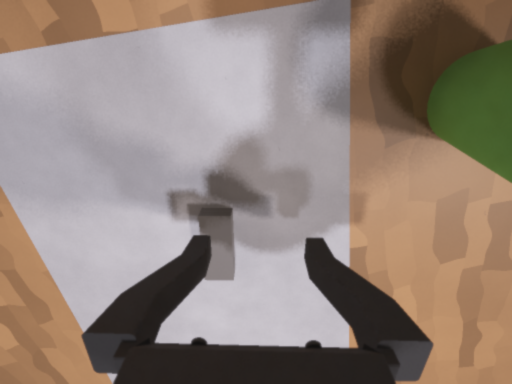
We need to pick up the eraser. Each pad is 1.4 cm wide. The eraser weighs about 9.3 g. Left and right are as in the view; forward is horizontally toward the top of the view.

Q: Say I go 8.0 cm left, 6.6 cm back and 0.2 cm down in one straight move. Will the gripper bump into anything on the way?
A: No
